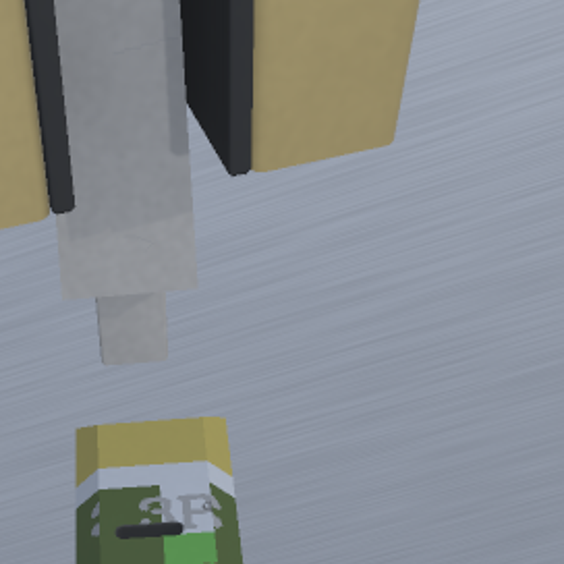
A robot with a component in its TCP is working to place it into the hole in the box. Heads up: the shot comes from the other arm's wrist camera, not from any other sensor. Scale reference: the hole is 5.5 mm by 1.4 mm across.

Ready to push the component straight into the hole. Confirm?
Yes. It's lined up and straight, so push it straight in.
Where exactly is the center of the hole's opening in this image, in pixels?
(149, 530)
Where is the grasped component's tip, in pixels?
(134, 360)
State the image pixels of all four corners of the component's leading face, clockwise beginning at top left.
(101, 359), (167, 354), (168, 360), (101, 366)
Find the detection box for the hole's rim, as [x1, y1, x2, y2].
[116, 522, 182, 538]
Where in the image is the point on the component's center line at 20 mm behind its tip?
(116, 98)
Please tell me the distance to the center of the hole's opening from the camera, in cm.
10.5 cm
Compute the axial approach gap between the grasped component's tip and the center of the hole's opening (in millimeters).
18.0 mm
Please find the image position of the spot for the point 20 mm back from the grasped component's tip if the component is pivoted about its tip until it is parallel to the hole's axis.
(116, 98)
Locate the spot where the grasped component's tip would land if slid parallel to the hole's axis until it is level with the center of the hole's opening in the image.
(146, 530)
